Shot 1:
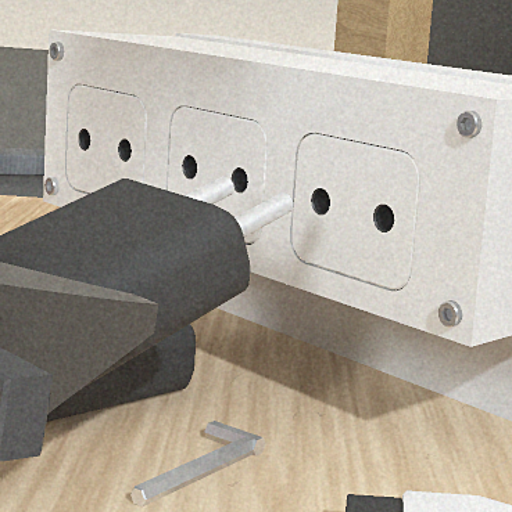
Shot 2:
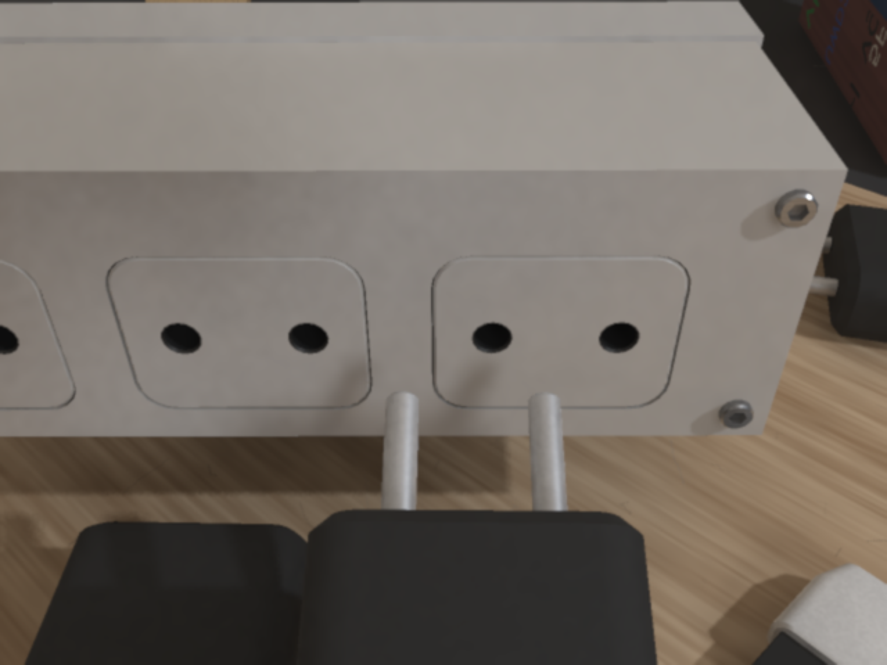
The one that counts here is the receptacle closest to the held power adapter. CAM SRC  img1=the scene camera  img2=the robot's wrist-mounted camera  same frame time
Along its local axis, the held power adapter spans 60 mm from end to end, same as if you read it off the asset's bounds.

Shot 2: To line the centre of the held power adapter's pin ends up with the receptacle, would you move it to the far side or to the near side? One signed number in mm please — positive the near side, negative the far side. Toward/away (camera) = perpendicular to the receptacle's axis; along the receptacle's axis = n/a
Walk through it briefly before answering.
Shot 2: tip at (473, 397), receptacle at (555, 338)
Shot 1: tip at (257, 192), receptacle at (351, 209)
Let g be the gap along the axis, d the offset away from shot 2's camera, and s the offset to the right in shot 2
s ≈ -12.4 mm
In shot 2 it looks 6.2 mm out along the axis: 0.65 g + 0.76 d + 0.05 s = 6.2
In shot 1 it looks -5.8 mm across the axis (down is positive): 0.99 d + 0.15 s = -5.8
Solving: g = 15.1 mm, d = -4.0 mm
So: -4.0
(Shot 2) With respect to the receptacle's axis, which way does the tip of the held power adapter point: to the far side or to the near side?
near side
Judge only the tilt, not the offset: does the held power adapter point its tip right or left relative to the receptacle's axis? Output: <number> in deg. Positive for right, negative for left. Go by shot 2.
3
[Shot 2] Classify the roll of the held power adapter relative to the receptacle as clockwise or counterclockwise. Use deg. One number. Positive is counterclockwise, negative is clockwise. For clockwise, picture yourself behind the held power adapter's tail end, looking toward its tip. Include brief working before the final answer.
Across its tip, its midline runs from (386, 396) to (559, 398)
Matched to the receptacle, that would run from (387, 396) to (559, 397)
So it's rolled about 0°
So: 0
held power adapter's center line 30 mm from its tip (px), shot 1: (140, 254)
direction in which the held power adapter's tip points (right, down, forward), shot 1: [0.64, -0.40, 0.66]
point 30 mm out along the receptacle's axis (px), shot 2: (579, 493)
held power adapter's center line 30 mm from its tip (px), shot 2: (475, 627)
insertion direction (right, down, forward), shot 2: [0.00, -0.64, 0.77]
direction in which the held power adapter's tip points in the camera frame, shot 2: [0.01, -0.86, 0.51]
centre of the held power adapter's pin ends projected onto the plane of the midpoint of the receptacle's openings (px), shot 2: (470, 325)
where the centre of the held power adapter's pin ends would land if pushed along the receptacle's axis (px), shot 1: (311, 188)
